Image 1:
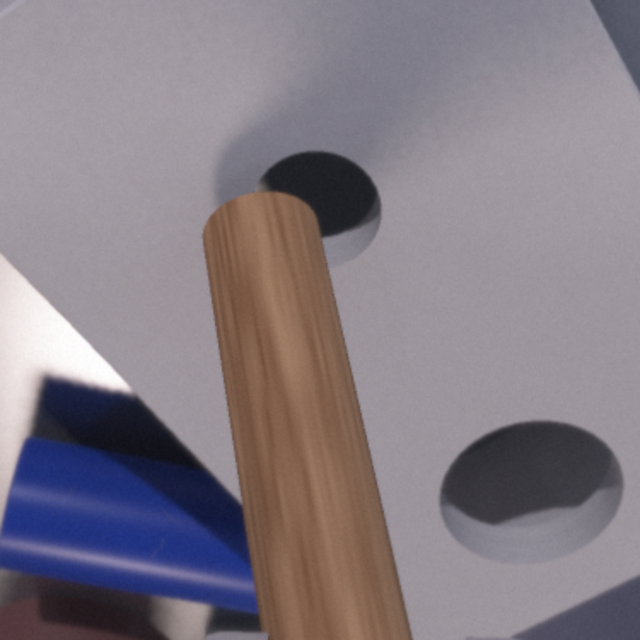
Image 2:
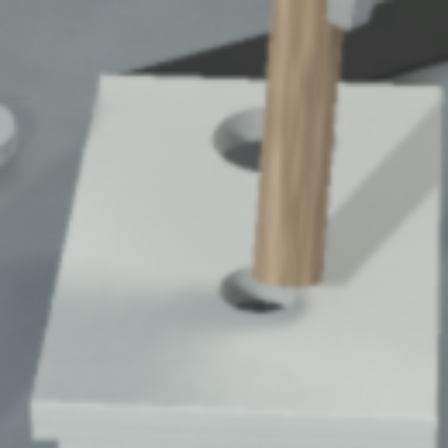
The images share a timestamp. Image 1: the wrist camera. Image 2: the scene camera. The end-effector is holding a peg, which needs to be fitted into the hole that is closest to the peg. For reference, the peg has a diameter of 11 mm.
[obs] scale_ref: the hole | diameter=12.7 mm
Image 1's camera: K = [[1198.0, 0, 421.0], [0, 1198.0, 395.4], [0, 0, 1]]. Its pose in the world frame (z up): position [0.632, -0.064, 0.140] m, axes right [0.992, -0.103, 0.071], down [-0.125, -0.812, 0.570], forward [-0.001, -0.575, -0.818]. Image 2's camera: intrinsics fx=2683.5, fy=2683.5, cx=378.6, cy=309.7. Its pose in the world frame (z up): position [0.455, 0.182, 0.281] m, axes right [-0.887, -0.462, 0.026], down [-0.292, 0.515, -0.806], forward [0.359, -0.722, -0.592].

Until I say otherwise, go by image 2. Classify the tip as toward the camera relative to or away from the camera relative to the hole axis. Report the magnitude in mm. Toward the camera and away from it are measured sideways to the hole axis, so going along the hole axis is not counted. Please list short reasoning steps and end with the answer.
Image 2: tip at (287, 278), hole at (259, 289)
Image 1: tip at (261, 234), hole at (316, 211)
Let g be the gap along the axis, d the offset away from image 2's camera, and s the offset to the right in image 2
s ≈ 4.3 mm
In image 2 it looks 1.7 mm out along the axis: 0.81 g + 0.59 d = 1.7
In image 1 it looks -5.2 mm across the axis (right is positive): 0.62 d - 0.79 s = -5.2
Solving: g = 4.2 mm, d = -2.9 mm
=> toward, 2.9 mm
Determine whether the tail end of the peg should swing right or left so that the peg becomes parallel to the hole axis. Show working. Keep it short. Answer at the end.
Tip at (287, 278)
30 mm back along its center line: (302, 88)
If it were straight, that would be at (288, 114)
The difference has a component of 14.4 px right
At about 6.64 px/mm, that's 14.4 / 6.64 = 2.2 mm
Its tail end leans asin(2.2 / 30) = 4° that way, so its tip points left
=> left
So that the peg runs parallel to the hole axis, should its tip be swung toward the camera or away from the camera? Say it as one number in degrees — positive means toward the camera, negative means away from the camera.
-21
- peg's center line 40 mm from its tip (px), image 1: (333, 617)
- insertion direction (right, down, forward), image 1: [-0.07, -0.57, 0.82]
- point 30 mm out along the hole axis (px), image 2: (259, 127)
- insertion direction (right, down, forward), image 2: [-0.03, 0.81, 0.59]
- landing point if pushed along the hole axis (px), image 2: (286, 300)
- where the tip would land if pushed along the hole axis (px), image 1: (262, 214)
